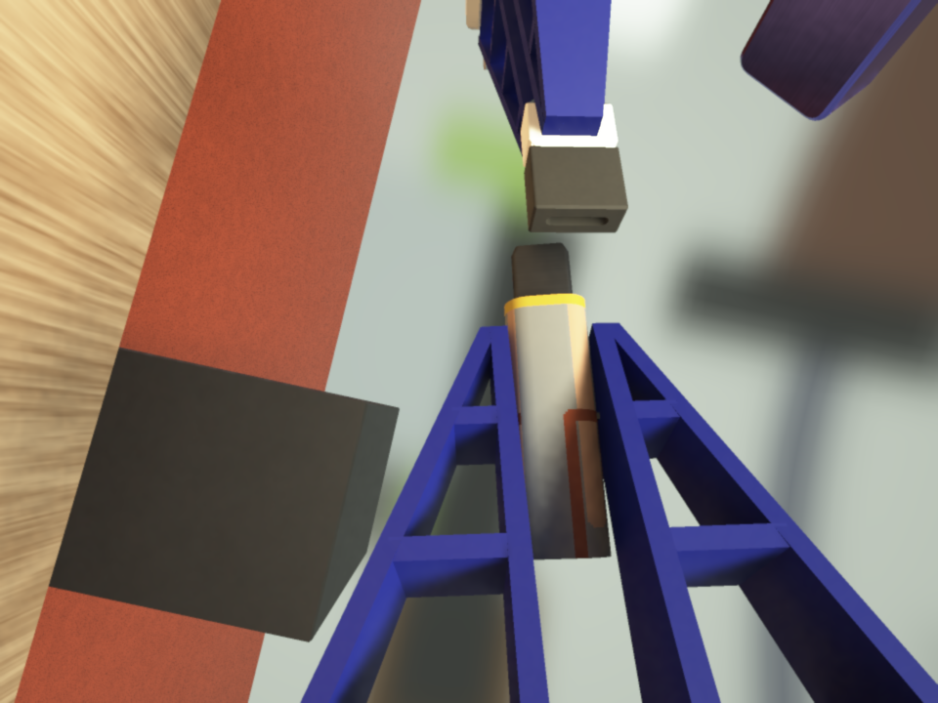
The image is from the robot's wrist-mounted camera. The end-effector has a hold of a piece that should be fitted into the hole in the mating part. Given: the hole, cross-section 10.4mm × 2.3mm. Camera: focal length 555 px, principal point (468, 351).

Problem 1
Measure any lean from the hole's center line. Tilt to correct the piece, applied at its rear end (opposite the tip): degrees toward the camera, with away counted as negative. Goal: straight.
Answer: 6°

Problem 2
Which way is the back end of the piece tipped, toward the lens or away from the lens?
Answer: Away from the lens

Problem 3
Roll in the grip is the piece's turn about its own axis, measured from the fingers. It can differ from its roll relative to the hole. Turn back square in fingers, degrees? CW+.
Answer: +6°

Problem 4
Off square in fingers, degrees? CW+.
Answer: -6°

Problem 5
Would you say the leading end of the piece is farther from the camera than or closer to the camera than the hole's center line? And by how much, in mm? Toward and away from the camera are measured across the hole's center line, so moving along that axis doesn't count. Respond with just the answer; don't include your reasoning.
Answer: Farther, 5 mm

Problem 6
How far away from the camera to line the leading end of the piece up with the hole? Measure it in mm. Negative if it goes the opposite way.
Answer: -5

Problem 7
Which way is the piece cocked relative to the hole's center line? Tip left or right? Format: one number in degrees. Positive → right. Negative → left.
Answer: 0

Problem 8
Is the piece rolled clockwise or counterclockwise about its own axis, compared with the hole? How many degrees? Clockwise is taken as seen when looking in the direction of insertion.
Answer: Counterclockwise, 8 degrees

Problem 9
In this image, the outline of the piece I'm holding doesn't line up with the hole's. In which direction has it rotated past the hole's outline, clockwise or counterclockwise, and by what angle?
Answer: Counterclockwise, 8°.

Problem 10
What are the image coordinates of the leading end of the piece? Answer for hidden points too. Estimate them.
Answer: (539, 246)

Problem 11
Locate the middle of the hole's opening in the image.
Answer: (577, 221)

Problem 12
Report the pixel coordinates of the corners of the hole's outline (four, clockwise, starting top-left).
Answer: (547, 216), (609, 217), (605, 225), (545, 225)

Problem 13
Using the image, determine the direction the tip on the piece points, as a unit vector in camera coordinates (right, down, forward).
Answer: [-0.03, -0.95, 0.30]

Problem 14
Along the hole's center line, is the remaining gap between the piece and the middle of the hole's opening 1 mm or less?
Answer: Yes

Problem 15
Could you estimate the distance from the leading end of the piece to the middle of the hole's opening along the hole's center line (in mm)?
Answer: 1 mm

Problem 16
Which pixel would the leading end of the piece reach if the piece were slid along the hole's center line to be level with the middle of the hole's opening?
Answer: (538, 243)

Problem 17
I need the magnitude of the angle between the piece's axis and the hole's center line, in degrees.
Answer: 6 degrees
